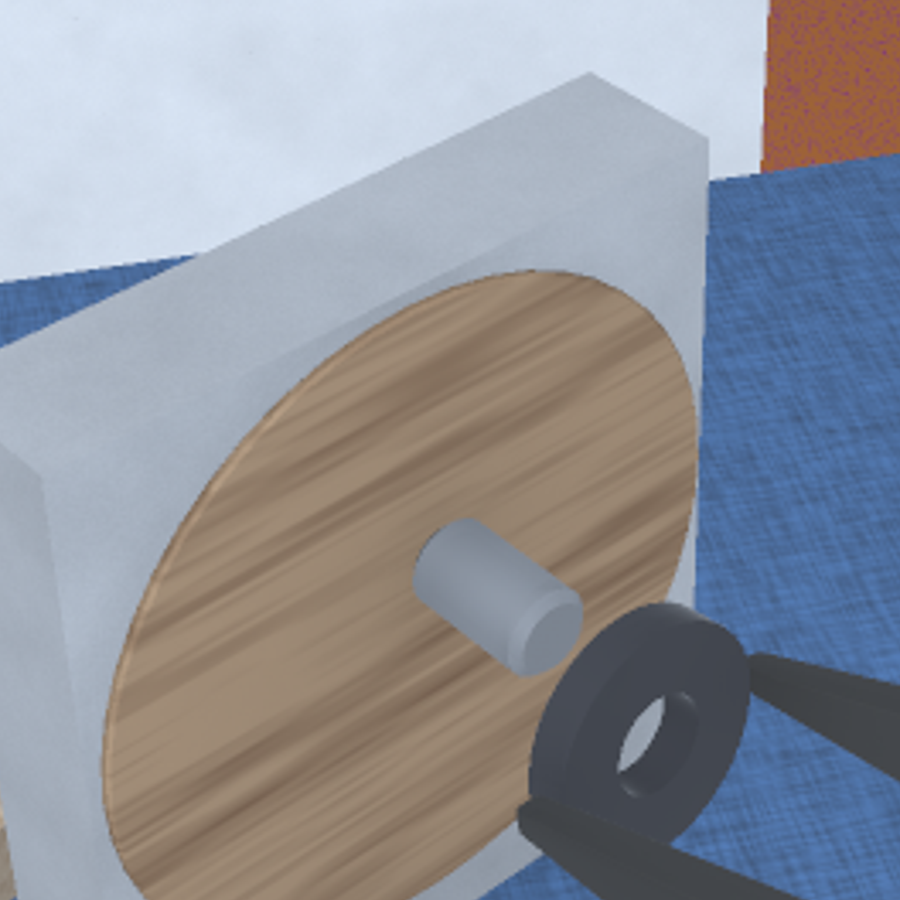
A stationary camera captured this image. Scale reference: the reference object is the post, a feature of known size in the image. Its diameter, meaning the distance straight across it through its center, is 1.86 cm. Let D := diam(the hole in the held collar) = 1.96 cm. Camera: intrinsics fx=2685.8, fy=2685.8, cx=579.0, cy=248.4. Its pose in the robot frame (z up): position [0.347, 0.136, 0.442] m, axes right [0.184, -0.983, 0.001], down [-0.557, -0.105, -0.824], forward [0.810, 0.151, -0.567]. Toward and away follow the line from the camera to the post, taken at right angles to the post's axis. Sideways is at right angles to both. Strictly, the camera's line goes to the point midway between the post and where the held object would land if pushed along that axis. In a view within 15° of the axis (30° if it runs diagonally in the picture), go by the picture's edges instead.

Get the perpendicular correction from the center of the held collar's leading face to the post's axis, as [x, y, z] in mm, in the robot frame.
[5.5, -4.1, -2.0]
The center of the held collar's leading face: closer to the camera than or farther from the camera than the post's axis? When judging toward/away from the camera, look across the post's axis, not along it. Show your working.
Leading end at x=624, y=724, post at x=552, y=638
Gap along the axis ≈ 26.4 mm
Pushed straight on, it lands at x=524, y=647
Its miss has a component of 17.0 px closer to the camera
Scale that way ≈ 3.02 px/mm
Offset = 17.0 / 3.02 = 5.6 mm
Final answer: Closer
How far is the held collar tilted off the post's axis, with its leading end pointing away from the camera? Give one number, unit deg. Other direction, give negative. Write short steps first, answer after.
If it were straight, the held collar would be seen about 59° from end-on
It's seen about 55° from end-on
Its back end leans 59 - 55 = 4° closer to the camera, so its leading end points farther from the camera
Final answer: 4
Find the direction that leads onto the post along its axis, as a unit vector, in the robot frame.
[0.60, 0.80, 0.00]
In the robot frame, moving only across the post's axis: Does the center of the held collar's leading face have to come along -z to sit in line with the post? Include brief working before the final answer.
Move down in the image ≈ -4.4 mm, along [-0.65, 0.49, -0.58]
Move farther from the camera ≈ 5.6 mm, along [0.46, -0.35, -0.81]
z: -4.4 × -0.58 + 5.6 × -0.81 = -2.0 mm
Final answer: Yes
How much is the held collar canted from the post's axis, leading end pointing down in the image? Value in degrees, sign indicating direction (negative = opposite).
5
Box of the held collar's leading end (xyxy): [527, 602, 715, 845]
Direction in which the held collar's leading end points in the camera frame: [-0.69, -0.31, 0.65]
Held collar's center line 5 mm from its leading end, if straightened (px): x=644, y=739
